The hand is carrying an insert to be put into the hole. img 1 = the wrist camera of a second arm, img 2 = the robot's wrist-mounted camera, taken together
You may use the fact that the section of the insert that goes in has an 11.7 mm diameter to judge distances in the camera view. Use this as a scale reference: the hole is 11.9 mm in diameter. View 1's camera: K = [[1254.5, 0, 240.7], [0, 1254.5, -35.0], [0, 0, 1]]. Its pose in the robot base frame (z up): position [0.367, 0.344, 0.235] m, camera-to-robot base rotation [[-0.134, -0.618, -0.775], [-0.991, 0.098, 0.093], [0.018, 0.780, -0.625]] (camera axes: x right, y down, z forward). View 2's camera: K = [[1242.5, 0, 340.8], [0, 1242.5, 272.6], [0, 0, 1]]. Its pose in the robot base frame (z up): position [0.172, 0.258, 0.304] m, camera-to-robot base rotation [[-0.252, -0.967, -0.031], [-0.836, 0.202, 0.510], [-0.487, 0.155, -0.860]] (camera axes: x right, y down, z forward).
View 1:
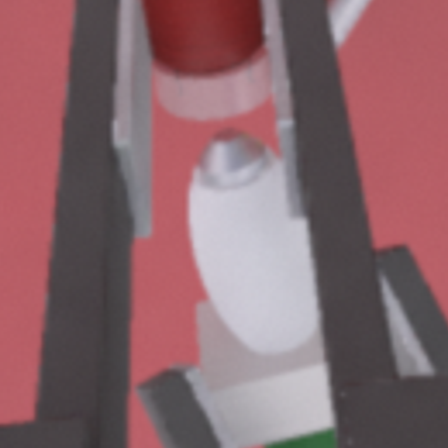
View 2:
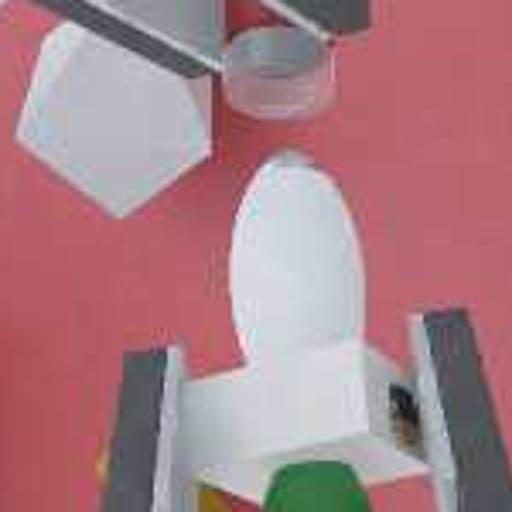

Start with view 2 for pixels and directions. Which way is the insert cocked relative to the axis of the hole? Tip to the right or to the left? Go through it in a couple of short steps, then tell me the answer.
Tip at (288, 157)
50 mm back along its center line: (310, 441)
If it were straight, that would be at (285, 449)
The difference has a component of 24.8 px to the right
At about 6.54 px/mm, that's 24.8 / 6.54 = 3.8 mm
Its tail end leans asin(3.8 / 50) = 4° that way, so its tip points to the left
Answer: left
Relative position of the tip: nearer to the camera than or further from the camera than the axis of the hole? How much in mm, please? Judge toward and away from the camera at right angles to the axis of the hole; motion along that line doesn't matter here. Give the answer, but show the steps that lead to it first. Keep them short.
View 2: tip at (288, 157), hole at (279, 93)
View 1: tip at (225, 135), hole at (216, 88)
Let g be the gap along the axis, d the offset away from view 2's camera, and s the offset to the right in view 2
s ≈ 1.6 mm
In view 2 it looks 10.7 mm out along the axis: 0.87 g + 0.49 d = 10.7
In view 1 it looks 8.1 mm out along the axis: 0.87 g - 0.44 d - 0.23 s = 8.1
Solving: g = 10.9 mm, d = 2.4 mm
Answer: 2.4 mm further
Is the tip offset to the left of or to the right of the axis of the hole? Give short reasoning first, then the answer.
Tip at (288, 157), hole at (279, 93)
Gap along the axis ≈ 10.9 mm
Pushed straight in, it lands at (288, 100)
Its miss has a component of 9.4 px to the right
Scale that way ≈ 5.86 px/mm
Offset = 9.4 / 5.86 = 1.6 mm
Answer: right
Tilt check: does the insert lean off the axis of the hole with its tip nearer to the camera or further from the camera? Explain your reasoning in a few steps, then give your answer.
If it were straight, the insert would be seen about 64° from end-on
It's seen about 59° from end-on
Its tail end leans 64 - 59 = 5° nearer to the camera, so its tip points further from the camera
Answer: further
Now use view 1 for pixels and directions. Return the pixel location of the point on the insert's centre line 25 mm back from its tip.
(259, 255)
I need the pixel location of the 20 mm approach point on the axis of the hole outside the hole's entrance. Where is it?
(232, 190)
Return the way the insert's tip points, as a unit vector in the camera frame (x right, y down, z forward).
[-0.23, -0.89, -0.38]
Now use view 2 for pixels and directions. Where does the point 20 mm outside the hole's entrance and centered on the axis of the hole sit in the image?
(277, 200)
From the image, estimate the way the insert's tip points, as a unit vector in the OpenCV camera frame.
[-0.09, -0.90, 0.42]
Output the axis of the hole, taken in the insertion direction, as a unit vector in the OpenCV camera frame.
[-0.01, -0.93, 0.36]
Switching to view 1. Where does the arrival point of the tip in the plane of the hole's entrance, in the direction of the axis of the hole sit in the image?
(216, 79)
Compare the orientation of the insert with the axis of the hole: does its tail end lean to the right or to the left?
right
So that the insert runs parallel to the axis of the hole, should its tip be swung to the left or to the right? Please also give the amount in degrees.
6° right
